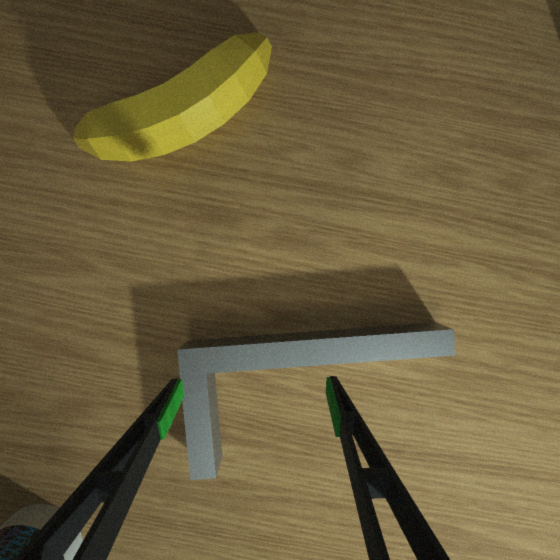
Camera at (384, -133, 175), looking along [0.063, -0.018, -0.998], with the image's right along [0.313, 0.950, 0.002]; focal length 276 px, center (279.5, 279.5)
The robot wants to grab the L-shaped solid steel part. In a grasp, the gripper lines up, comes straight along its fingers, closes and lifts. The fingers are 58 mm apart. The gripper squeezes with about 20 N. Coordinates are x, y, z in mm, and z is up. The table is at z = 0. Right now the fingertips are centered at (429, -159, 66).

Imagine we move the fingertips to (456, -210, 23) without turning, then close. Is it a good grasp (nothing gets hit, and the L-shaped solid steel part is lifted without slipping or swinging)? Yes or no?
No
